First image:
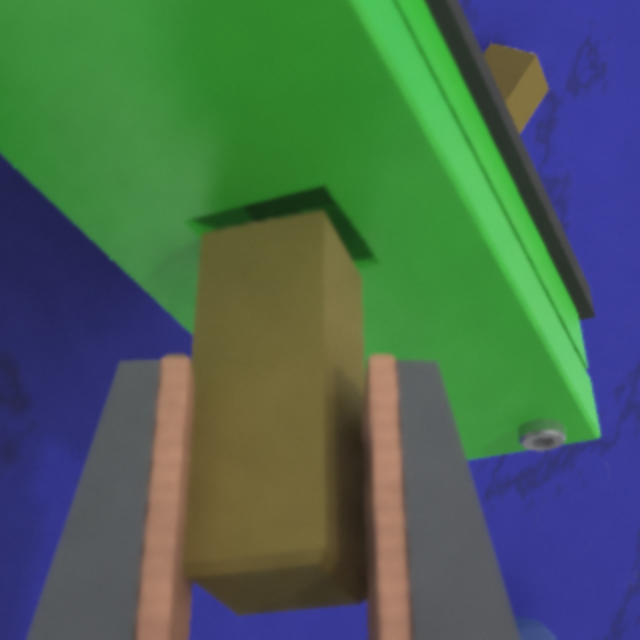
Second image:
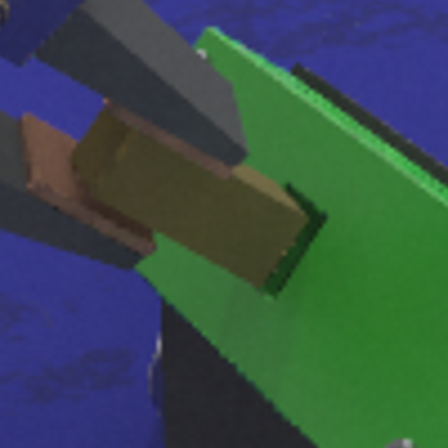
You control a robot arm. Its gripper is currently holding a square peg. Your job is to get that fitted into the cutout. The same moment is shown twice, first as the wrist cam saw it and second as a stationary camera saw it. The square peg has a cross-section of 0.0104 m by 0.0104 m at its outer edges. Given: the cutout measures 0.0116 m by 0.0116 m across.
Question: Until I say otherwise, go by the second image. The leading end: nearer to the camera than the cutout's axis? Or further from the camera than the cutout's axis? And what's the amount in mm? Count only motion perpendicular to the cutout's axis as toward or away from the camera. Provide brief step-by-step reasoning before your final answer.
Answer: The second image: leading end at [272, 237], cutout at [278, 241]
The first image: leading end at [283, 248], cutout at [285, 242]
Let g be the gap along the axis, d the offset away from the second image's camera, and s the offset downward in the second image
s ≈ 0.0 mm
In the second image it looks 0.8 mm out along the axis: 0.85 g + 0.53 d = 0.8
In the first image it looks 0.5 mm out along the axis: 0.84 g - 0.47 d + 0.28 s = 0.5
Solving: g = 0.8 mm, d = 0.3 mm
Final answer: further, 0.3 mm
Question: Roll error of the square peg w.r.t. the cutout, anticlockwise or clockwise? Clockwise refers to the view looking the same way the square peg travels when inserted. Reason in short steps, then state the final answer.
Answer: Across its leading end, its midline runs from [252, 267] to [294, 207]
Matched to the cutout, that would run from [253, 269] to [292, 206]
So it's rolled about 5° clockwise
Final answer: clockwise
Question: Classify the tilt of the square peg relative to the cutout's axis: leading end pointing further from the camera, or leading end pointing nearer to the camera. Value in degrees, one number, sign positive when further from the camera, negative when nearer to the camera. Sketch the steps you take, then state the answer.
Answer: If it were straight, the square peg would be seen about 58° from end-on
It's seen about 58° from end-on
Its tail end leans 58 - 58 = 0°
Final answer: 0
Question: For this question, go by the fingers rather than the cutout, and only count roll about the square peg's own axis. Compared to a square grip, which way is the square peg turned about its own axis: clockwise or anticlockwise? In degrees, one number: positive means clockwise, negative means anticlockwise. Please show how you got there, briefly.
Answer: Across its leading end, its midline runs from [252, 267] to [294, 207]
Square in the fingers, that would run from [248, 261] to [297, 214]
So it's rolled about 19° anticlockwise
Final answer: -19
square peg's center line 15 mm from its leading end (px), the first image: [279, 421]
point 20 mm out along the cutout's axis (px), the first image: [281, 480]
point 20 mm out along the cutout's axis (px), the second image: [152, 169]
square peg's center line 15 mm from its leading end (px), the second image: [178, 184]
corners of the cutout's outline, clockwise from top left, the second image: [284, 184], [325, 217], [272, 299], [233, 264]
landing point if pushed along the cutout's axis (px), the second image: [277, 240]
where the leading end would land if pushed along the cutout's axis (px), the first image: [283, 240]
